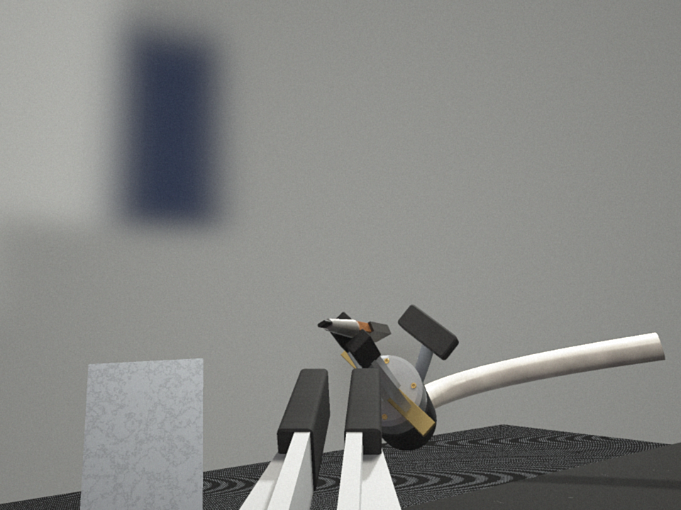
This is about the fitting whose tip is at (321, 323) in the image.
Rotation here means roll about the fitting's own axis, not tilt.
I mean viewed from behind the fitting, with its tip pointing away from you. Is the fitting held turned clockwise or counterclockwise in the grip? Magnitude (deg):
Counterclockwise, 26 degrees

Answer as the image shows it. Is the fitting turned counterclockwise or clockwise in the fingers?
Clockwise
